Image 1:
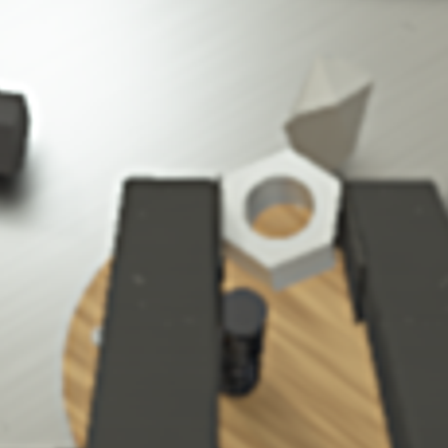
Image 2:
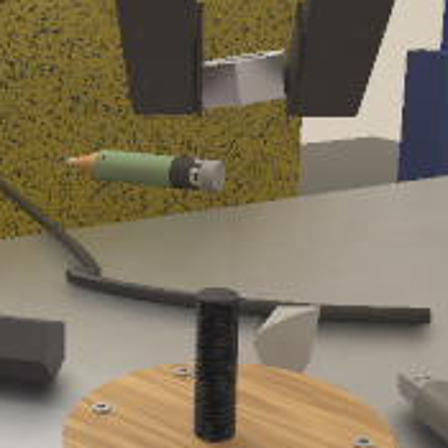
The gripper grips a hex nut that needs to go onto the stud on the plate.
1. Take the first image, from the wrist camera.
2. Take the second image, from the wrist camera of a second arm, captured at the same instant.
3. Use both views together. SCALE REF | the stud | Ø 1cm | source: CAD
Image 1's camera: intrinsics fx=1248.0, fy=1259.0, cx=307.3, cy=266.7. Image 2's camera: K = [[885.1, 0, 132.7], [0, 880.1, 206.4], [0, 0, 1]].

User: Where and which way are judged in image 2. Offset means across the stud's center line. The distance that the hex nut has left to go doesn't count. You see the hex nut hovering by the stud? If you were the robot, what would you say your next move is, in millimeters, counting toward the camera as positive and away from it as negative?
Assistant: -7.1 mm
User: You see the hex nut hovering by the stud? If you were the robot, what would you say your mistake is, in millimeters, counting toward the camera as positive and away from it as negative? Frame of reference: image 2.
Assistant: +7.1 mm
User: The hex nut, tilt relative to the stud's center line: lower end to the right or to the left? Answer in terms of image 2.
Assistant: Right
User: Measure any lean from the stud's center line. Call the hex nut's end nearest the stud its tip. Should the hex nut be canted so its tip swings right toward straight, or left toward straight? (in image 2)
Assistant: Left
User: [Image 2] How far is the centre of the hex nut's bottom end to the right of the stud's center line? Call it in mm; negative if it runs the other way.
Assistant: 5.1
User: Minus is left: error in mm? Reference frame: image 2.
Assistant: 5.1 mm
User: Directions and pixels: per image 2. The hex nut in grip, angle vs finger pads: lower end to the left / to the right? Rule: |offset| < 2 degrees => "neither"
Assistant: Right
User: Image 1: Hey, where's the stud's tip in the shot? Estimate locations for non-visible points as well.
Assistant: (241, 310)
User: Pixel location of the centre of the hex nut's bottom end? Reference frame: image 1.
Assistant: (285, 234)
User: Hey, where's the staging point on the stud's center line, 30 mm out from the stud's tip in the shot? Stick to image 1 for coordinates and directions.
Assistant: (247, 235)
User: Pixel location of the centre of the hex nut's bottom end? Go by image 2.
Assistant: (247, 99)
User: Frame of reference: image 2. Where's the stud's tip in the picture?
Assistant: (218, 293)
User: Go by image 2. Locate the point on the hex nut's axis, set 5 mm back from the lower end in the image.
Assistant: (244, 75)
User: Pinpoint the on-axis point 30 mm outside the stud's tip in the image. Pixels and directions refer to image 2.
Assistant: (221, 162)
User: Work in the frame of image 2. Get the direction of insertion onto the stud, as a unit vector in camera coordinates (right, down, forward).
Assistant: [0.00, 0.97, 0.24]
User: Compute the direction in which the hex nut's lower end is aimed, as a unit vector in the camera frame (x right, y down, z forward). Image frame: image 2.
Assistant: [0.17, 0.96, 0.21]
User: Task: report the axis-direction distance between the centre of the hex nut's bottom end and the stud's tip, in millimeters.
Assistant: 44.4
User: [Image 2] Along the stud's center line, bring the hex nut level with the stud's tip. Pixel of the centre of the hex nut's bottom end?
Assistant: (241, 305)
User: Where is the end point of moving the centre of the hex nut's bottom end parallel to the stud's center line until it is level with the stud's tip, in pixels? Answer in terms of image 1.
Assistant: (269, 347)
